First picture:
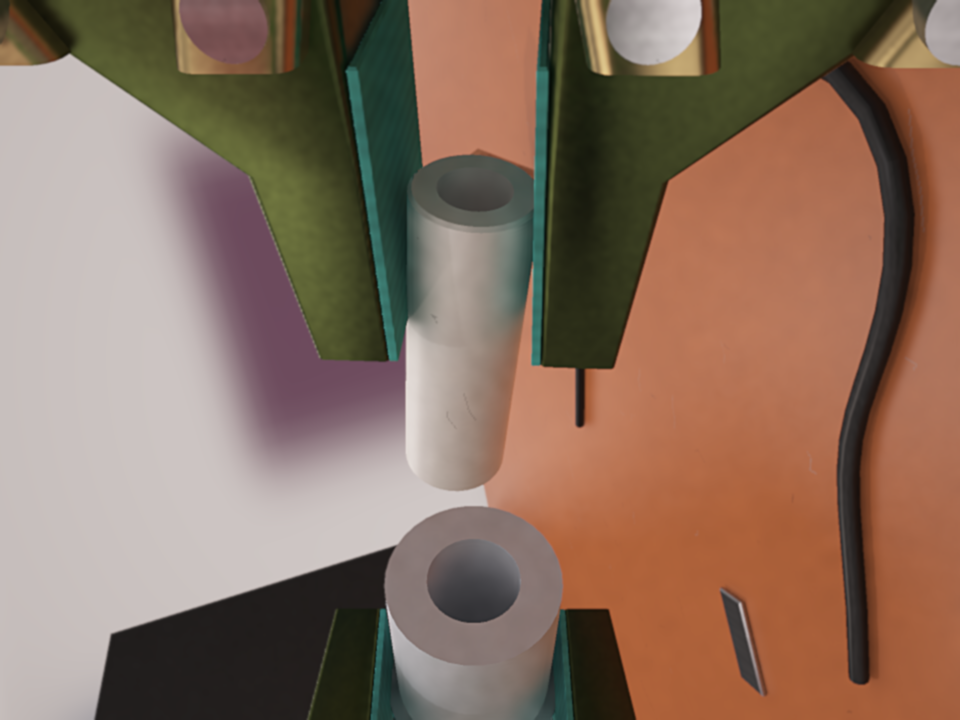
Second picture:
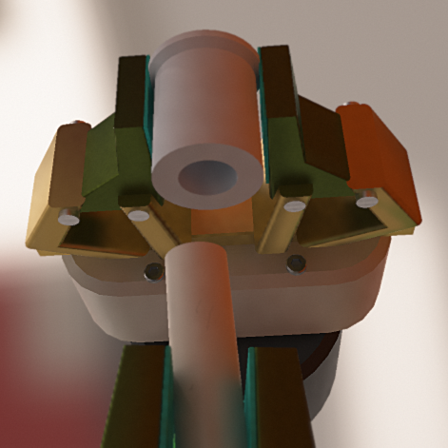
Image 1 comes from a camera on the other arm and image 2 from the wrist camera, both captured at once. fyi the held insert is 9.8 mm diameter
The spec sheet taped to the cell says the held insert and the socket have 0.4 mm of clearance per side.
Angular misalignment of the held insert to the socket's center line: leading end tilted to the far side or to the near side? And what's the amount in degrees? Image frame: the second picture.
2° to the near side
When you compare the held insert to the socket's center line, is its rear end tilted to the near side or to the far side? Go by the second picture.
Far side
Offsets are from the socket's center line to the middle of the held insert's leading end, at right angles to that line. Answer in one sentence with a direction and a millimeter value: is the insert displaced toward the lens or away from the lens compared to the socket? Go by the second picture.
It is displaced 3.7 mm toward the lens.
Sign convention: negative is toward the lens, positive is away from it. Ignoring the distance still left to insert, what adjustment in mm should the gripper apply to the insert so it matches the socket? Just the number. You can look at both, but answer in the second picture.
3.7
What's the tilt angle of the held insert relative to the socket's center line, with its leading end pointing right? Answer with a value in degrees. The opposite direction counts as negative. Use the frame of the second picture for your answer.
-4
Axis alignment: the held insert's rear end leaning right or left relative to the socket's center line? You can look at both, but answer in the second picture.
Right
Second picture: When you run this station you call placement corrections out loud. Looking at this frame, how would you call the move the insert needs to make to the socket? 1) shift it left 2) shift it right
2
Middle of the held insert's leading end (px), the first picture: (455, 450)
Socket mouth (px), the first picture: (473, 579)
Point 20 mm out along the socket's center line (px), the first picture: (474, 468)
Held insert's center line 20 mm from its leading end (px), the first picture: (466, 300)
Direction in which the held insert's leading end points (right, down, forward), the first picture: [-0.07, 0.70, 0.71]
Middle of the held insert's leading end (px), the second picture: (195, 257)
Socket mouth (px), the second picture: (207, 178)
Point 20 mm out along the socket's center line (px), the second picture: (210, 280)
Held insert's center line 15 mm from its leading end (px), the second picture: (203, 350)
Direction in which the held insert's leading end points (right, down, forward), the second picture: [-0.09, -0.76, 0.64]
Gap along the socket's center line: 17.9 mm
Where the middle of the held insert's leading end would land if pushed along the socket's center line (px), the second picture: (194, 166)
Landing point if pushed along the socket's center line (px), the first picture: (457, 549)
